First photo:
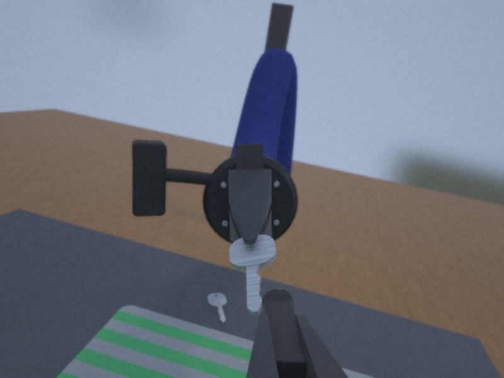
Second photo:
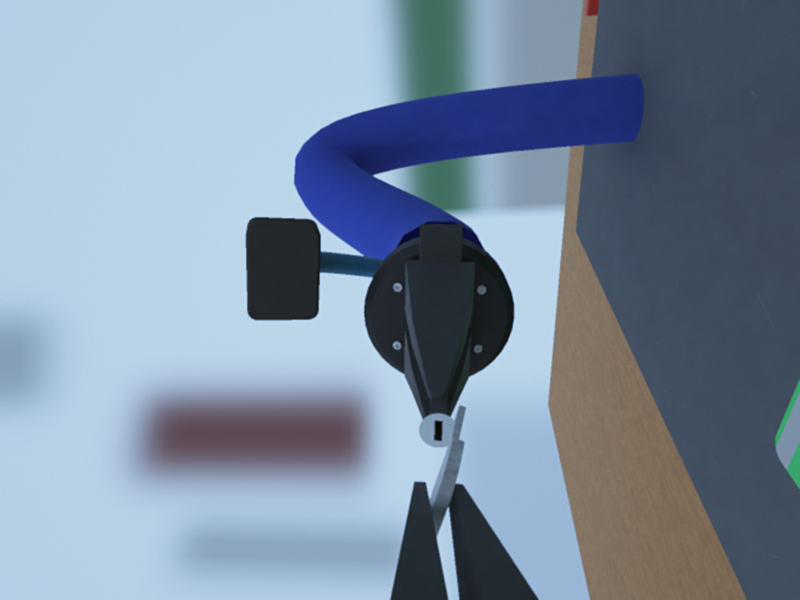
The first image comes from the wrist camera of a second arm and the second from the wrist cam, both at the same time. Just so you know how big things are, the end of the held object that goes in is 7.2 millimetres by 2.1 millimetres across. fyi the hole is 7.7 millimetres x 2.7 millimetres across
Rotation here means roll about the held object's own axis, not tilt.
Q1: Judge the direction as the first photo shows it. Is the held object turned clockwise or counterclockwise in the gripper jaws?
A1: counterclockwise

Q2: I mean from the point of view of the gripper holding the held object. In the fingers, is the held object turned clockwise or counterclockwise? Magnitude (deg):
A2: clockwise, 10°

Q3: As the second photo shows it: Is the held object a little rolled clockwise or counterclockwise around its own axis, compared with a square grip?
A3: clockwise

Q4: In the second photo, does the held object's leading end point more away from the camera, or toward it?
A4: away

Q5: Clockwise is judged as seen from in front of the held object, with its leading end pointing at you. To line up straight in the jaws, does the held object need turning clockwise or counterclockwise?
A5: clockwise
